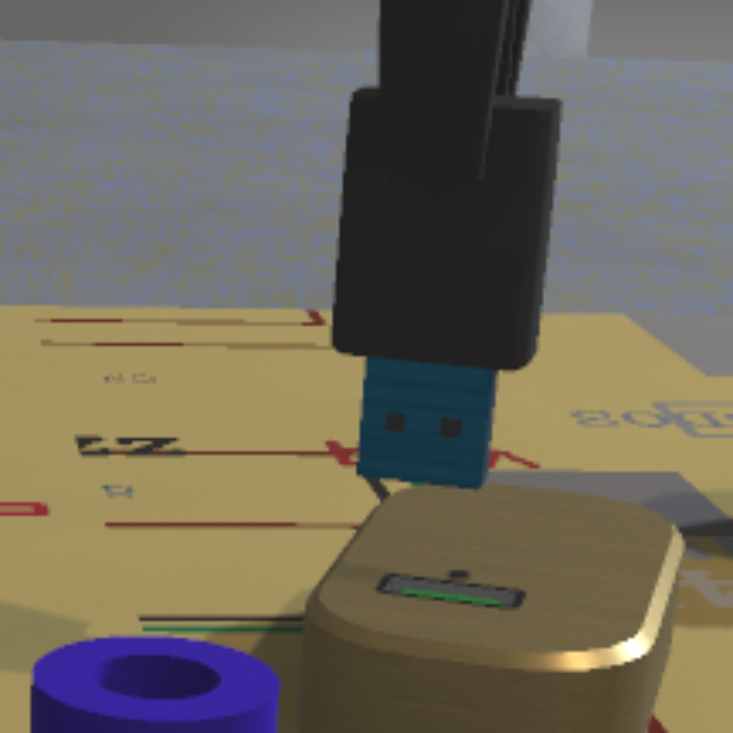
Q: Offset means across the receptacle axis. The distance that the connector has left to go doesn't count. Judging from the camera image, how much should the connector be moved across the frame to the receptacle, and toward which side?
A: 3.8 mm toward the right

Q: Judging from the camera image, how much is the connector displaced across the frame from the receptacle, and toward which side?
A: 3.8 mm toward the left

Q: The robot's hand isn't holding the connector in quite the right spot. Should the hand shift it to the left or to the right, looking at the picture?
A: It should shift it to the right.

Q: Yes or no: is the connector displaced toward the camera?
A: No
